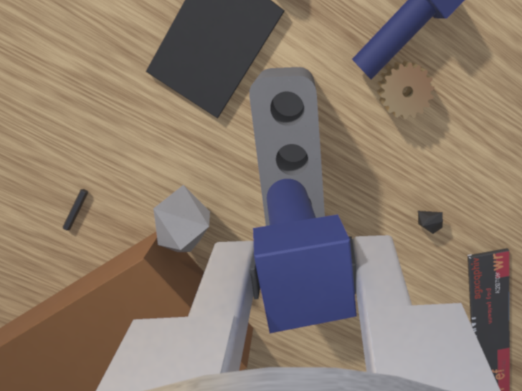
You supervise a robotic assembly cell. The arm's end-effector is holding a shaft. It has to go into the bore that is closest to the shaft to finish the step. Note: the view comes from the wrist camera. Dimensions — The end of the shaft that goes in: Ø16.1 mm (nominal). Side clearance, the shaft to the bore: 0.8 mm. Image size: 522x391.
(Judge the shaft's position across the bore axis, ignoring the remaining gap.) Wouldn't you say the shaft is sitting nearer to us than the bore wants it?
Yes

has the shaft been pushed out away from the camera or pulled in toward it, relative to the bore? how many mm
pulled in toward the camera, 6.4 mm

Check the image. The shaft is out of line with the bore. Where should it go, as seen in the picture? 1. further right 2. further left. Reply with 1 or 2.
1

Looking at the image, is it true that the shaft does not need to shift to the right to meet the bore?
No

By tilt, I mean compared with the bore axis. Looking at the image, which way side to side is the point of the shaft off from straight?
Left
